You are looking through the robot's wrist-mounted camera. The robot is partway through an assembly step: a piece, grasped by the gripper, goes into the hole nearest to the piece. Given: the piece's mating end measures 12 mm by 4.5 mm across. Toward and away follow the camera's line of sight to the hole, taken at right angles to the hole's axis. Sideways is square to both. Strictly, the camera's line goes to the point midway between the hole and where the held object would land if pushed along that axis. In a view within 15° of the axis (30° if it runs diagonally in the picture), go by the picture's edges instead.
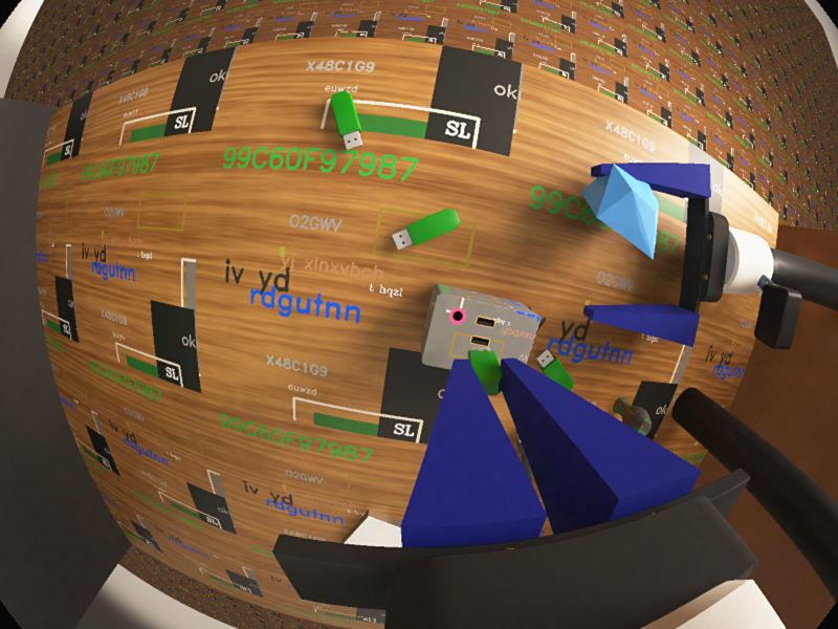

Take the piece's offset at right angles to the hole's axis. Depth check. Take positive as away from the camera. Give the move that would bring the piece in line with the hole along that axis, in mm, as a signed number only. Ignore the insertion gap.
+2.4
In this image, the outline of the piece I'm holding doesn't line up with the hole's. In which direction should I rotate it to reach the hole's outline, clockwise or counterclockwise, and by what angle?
Clockwise, 12.3°.
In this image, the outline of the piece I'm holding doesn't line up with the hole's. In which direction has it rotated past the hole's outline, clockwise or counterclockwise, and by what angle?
Counterclockwise, 12.3°.
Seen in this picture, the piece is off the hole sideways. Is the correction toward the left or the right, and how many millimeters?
Toward the right, 2.8 mm
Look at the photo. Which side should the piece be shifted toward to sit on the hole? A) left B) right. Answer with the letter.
B
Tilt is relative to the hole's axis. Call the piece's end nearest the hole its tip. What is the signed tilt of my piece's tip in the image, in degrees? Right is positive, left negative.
6.1°
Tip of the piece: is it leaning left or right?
Right.
